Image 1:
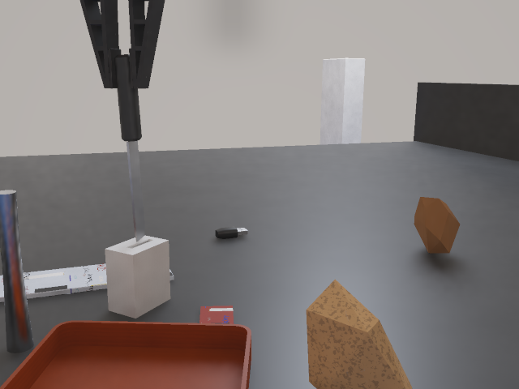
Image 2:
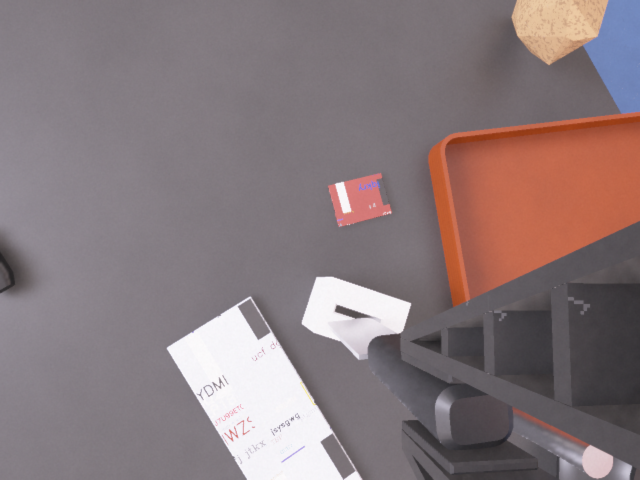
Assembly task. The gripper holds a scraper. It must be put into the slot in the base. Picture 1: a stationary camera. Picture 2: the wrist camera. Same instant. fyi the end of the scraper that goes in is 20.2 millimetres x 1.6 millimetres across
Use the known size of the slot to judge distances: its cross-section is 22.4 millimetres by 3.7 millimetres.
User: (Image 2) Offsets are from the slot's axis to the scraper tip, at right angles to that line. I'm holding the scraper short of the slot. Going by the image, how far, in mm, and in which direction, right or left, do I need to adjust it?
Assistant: 6 mm, right
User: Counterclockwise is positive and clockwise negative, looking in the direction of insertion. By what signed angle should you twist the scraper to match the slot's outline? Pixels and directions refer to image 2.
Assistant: -24°
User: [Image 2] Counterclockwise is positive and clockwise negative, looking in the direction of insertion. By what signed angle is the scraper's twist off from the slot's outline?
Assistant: +24°
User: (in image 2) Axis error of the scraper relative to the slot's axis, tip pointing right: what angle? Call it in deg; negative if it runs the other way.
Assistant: +1
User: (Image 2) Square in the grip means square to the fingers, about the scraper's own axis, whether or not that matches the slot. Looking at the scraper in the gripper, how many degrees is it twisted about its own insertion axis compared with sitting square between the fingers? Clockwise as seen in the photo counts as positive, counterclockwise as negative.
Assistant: -6°
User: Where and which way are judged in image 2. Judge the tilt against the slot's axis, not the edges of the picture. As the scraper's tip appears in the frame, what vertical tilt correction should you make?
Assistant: Tip tilted down
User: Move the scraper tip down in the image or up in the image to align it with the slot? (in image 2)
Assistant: up
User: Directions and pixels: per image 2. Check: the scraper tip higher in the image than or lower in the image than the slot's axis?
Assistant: lower
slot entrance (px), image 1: [140, 243]
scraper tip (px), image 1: [140, 238]
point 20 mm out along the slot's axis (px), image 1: [139, 217]
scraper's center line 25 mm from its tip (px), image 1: [137, 206]
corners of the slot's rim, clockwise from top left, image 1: [127, 247], [148, 239], [152, 240], [131, 248]
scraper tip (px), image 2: [347, 320]
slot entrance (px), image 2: [358, 315]
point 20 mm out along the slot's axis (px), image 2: [369, 318]
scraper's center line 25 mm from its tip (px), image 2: [358, 329]
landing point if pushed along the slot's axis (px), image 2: [346, 320]
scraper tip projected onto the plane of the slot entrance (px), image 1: [140, 241]
